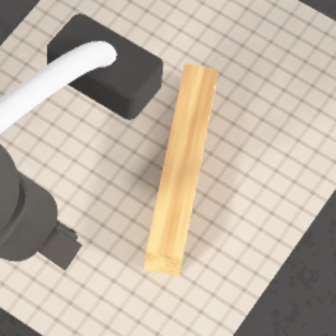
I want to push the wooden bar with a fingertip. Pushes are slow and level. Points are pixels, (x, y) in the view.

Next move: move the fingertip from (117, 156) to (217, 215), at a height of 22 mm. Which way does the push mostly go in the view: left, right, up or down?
right

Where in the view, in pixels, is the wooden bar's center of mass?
(182, 167)

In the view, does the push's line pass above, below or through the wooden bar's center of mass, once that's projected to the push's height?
Below it

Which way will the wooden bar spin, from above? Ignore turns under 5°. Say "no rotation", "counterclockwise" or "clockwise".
counterclockwise
